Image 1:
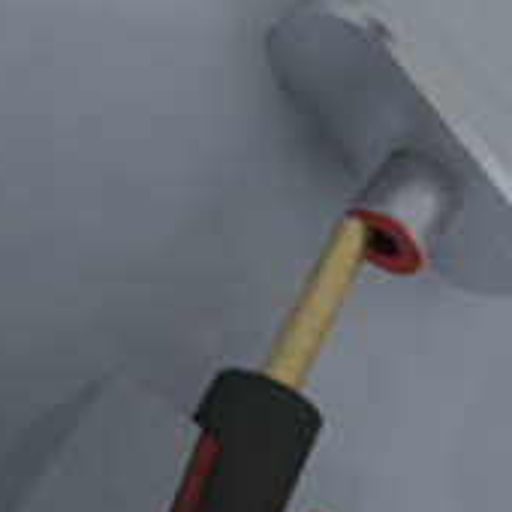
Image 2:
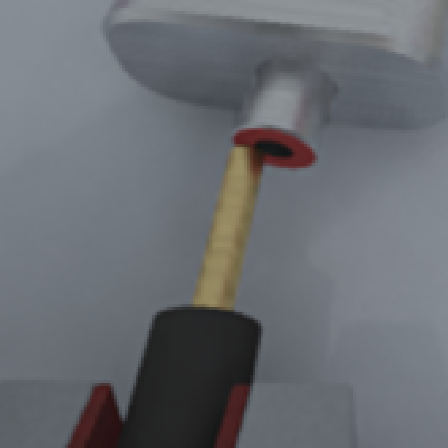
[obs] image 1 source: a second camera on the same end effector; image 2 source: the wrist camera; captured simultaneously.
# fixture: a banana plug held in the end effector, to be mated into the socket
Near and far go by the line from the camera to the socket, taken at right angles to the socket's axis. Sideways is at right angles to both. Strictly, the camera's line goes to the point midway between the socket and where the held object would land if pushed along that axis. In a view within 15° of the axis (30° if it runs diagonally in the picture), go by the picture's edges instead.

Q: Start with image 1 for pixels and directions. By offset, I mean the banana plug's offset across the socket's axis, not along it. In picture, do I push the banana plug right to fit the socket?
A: Yes
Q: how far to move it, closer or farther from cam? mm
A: farther, 0.6 mm
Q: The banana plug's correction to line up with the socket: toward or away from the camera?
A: Away
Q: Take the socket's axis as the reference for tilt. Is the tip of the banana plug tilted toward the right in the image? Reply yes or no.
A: no
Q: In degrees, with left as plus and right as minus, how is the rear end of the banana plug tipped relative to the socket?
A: -9°
